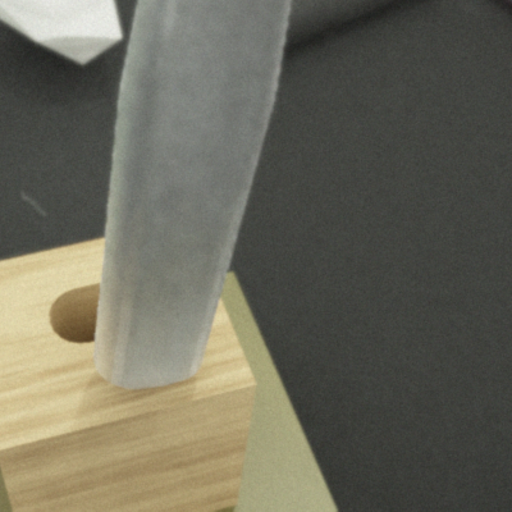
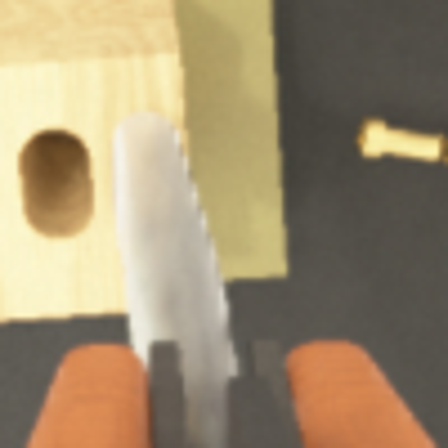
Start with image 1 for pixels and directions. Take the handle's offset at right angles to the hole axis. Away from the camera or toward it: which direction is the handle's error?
Toward the camera.
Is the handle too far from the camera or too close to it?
Too close to the camera, by 10 mm.
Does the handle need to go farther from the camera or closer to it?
Farther from the camera, by 10 mm.
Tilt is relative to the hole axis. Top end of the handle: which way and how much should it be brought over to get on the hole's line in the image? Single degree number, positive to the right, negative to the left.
-6°
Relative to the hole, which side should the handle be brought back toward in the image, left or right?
Left
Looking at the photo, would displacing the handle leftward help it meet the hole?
Yes
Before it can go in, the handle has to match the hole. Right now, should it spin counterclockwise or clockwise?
counterclockwise
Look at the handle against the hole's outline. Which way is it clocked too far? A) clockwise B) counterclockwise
A
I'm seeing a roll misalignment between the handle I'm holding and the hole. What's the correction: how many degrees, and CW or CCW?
5° CCW
